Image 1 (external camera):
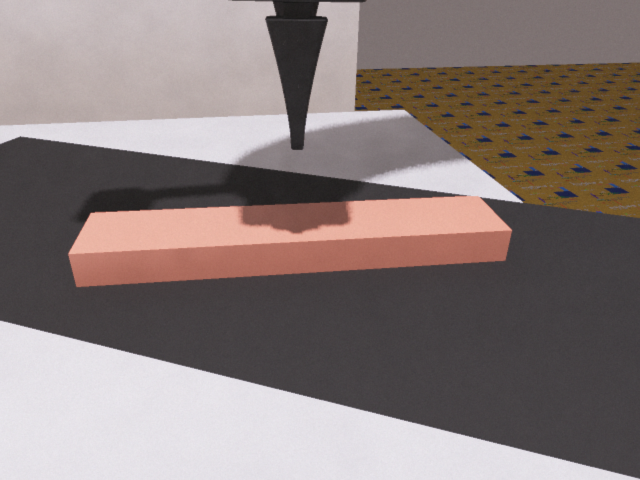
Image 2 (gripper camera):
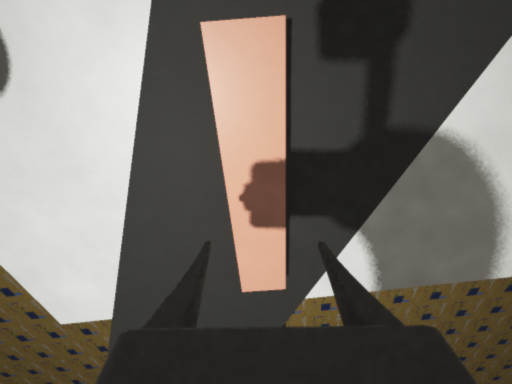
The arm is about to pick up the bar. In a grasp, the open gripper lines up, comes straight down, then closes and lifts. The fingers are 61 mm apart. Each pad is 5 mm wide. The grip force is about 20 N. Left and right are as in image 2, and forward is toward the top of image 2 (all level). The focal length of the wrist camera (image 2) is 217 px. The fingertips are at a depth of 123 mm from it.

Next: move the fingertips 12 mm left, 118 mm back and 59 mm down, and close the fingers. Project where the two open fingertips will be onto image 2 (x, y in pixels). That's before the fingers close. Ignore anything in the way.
(219, 288) and (276, 288)

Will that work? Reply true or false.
false
